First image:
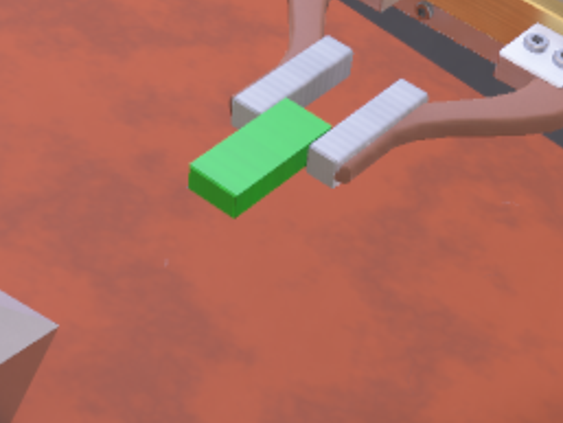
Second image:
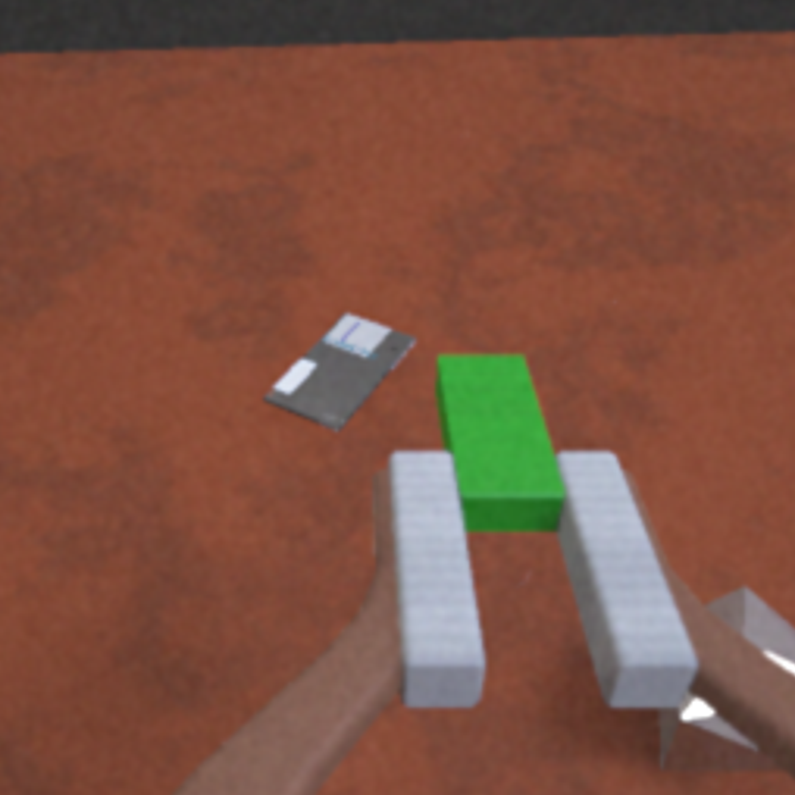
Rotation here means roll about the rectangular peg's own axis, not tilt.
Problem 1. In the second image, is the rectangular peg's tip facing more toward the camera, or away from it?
away
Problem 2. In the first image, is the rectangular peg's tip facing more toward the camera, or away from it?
toward
